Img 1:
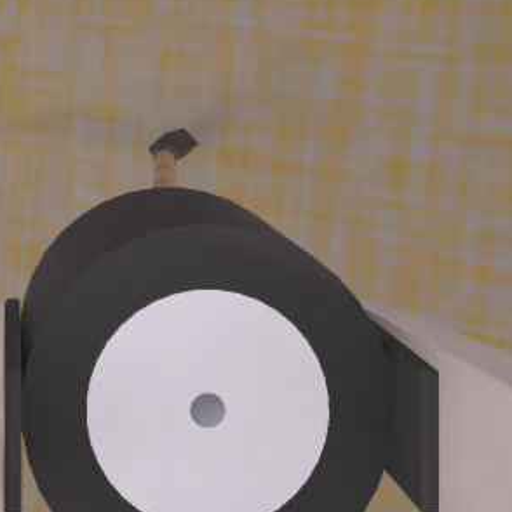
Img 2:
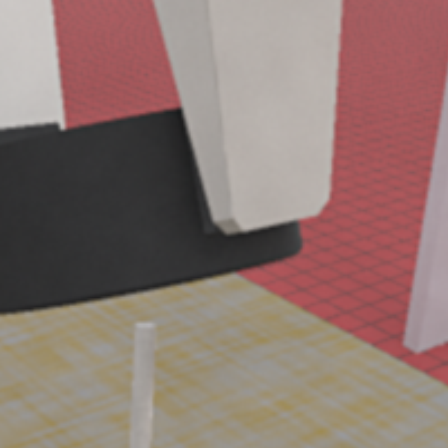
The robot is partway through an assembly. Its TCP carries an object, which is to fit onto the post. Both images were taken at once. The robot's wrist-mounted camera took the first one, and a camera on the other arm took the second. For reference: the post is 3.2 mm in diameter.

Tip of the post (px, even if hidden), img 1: (169, 322)
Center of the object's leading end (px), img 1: (167, 333)
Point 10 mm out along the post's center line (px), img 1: (170, 356)
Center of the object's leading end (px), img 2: (140, 282)
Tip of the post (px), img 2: (145, 325)
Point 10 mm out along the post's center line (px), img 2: (148, 259)
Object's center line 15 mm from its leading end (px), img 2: (120, 183)
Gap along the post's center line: 7 mm
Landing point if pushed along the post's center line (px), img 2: (138, 326)
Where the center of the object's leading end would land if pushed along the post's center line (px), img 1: (166, 312)
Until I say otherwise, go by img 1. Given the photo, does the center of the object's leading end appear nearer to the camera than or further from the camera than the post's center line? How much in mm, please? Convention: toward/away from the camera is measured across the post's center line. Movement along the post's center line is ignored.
Nearer, 2 mm
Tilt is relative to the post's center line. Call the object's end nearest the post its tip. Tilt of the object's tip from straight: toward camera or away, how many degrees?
Away, 7°
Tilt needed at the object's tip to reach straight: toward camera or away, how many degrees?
Toward, 7°
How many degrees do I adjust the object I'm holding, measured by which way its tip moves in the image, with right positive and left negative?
13°
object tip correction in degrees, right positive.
13
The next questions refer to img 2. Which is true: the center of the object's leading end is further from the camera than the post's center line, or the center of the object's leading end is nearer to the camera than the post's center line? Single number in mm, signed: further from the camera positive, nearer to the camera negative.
-2
